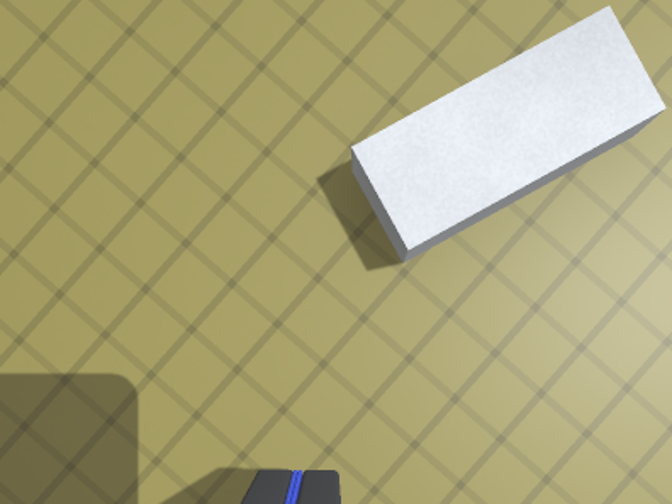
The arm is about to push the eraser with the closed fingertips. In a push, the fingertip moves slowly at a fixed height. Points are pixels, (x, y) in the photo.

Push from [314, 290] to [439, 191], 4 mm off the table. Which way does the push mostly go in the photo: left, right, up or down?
right

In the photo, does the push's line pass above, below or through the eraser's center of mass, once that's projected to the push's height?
Through it

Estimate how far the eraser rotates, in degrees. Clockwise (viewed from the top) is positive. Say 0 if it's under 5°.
0
